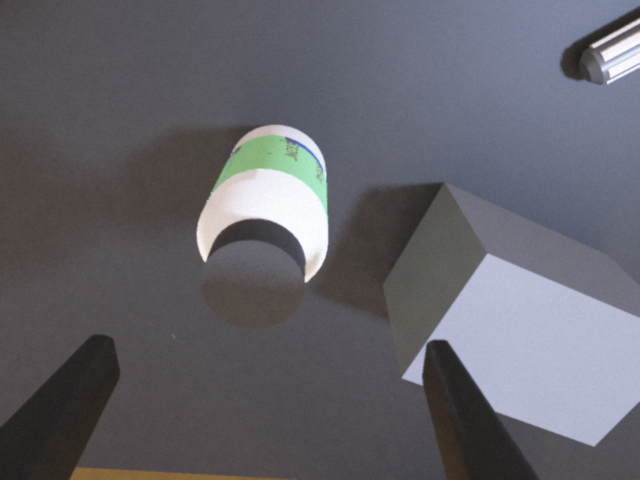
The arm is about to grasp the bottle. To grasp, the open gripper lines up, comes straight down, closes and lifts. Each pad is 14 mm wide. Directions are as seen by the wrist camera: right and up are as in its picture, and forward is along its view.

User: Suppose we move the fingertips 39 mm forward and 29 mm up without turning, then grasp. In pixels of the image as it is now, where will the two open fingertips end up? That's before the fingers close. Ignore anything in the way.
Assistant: (168, 231) and (399, 235)

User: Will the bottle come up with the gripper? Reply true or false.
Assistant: true

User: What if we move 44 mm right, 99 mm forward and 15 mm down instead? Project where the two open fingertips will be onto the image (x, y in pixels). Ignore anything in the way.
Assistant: (313, 339) and (480, 341)

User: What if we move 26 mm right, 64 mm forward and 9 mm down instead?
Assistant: (262, 338) and (461, 341)

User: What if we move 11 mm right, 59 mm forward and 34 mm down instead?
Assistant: (217, 414) and (421, 417)

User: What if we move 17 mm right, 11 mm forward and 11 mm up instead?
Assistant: (201, 301) and (481, 305)
